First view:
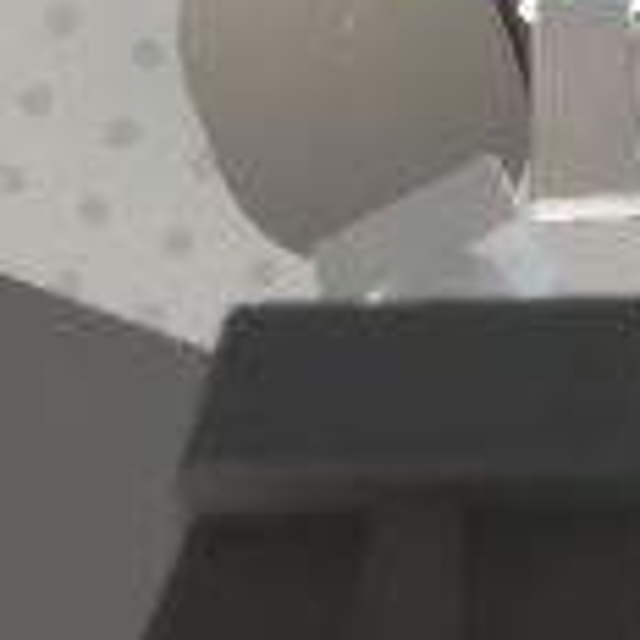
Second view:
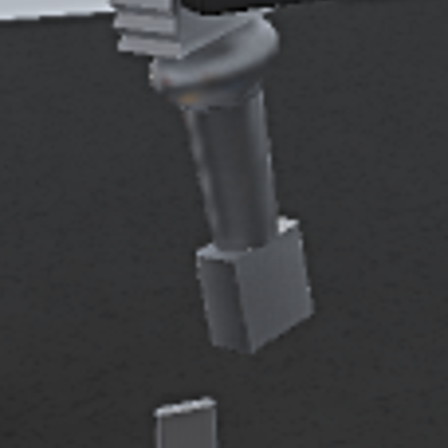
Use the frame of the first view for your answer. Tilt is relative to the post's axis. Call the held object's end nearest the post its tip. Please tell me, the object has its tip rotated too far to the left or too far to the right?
Too far to the left.
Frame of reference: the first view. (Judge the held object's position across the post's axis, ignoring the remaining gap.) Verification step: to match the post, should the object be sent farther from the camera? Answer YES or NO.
YES
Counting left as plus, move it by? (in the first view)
-11.7 mm
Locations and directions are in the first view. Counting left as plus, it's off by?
11.7 mm
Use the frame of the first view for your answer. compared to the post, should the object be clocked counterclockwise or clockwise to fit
clockwise
